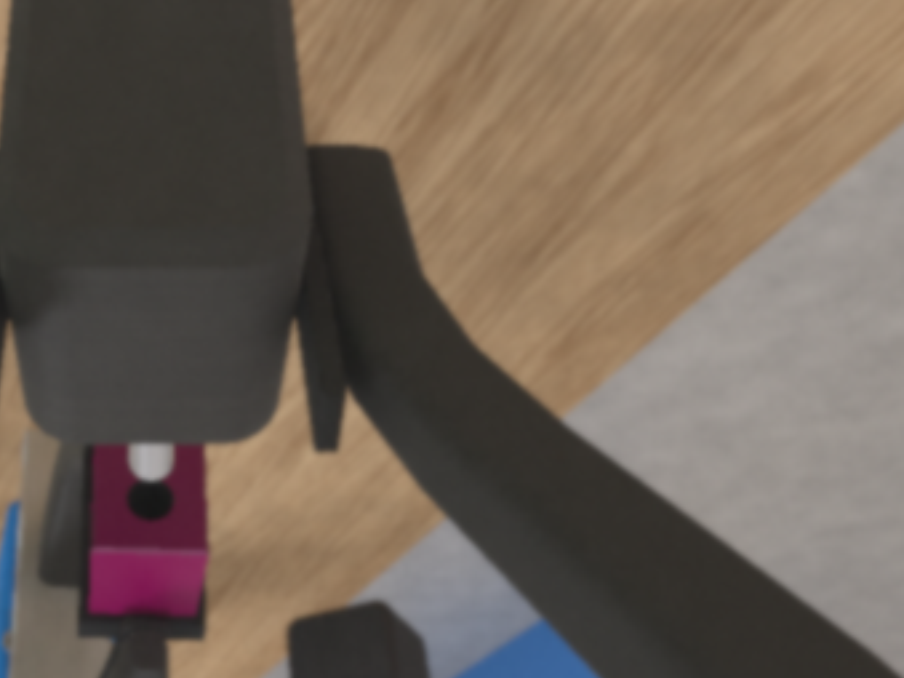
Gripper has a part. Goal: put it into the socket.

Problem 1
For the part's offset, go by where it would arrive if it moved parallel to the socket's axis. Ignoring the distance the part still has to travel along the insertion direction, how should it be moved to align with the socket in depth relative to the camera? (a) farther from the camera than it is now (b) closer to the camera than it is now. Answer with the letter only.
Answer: a
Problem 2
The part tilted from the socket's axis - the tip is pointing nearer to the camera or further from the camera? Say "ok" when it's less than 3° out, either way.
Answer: ok
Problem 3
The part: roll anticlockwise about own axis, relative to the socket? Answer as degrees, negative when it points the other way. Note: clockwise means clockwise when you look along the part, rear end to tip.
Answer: 0
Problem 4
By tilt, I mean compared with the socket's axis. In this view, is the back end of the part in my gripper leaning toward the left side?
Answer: Yes
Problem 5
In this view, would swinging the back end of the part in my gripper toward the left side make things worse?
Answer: Yes
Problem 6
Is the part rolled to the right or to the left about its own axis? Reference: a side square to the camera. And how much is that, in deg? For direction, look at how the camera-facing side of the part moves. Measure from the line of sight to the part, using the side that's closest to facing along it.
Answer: 0°
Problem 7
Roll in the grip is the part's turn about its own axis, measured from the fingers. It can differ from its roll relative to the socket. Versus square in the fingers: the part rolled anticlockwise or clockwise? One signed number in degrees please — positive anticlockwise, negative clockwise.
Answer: 0
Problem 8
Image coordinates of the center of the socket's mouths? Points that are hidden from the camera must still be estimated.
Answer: [150, 429]
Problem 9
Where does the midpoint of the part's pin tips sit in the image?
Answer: [151, 383]
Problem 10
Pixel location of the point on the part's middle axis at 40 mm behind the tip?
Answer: [150, 107]
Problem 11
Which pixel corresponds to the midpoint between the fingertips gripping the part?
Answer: [150, 166]
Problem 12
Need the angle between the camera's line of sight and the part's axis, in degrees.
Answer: 32°
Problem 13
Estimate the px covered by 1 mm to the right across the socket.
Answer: 8.2
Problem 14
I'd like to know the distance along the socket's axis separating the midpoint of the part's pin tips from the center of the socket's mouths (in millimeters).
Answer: 19.8 mm
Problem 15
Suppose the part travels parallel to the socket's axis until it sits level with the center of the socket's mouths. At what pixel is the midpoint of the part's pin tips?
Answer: [141, 473]
